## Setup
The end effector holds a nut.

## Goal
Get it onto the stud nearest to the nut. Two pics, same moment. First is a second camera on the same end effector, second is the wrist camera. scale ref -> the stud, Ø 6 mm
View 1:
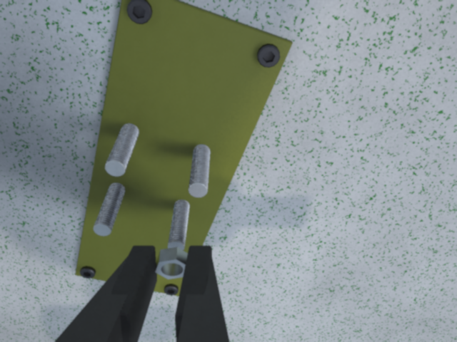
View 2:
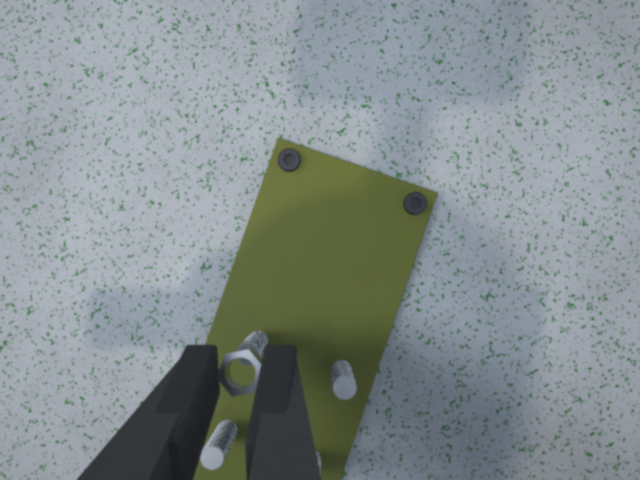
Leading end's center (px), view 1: (173, 256)
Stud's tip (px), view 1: (176, 247)
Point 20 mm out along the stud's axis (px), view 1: (168, 297)
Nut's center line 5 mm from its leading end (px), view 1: (172, 269)
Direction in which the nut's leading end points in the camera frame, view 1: [-0.05, -0.65, 0.76]
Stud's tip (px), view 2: (248, 354)
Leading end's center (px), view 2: (244, 370)
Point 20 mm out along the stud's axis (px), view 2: (235, 370)
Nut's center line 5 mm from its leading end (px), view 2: (240, 373)
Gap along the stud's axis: 6.4 mm
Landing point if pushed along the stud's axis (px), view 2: (248, 365)
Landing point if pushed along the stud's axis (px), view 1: (175, 241)
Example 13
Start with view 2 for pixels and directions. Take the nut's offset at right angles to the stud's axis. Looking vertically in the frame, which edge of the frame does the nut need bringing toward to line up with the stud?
The top edge
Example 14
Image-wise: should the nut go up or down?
Up
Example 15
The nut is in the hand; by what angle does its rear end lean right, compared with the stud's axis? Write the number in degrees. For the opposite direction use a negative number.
-2.6
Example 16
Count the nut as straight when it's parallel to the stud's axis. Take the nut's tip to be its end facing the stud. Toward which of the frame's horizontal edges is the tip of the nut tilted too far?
Toward the bottom edge
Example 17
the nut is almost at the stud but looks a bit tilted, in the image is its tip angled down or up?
its tip is angled down.
